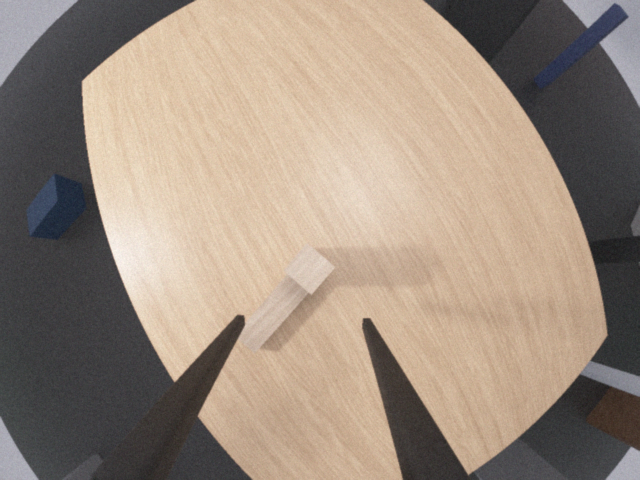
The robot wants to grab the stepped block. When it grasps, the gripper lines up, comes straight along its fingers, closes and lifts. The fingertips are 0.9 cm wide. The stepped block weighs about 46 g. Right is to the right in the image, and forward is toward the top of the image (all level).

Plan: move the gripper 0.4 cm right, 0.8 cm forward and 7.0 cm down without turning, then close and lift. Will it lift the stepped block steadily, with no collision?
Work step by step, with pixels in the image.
Open fingertips: (271, 293) and (353, 294)
Their height above the table: 2.3 cm
Way in: clear.
Between the pads: nothing. They close 0.2 cm to the side of it.
Answer: No.

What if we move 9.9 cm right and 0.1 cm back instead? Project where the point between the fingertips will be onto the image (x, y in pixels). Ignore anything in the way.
(455, 317)

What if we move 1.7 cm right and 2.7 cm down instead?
(329, 314)

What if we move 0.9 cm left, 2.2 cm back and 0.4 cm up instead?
(287, 359)

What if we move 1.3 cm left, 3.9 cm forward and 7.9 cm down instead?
(293, 259)
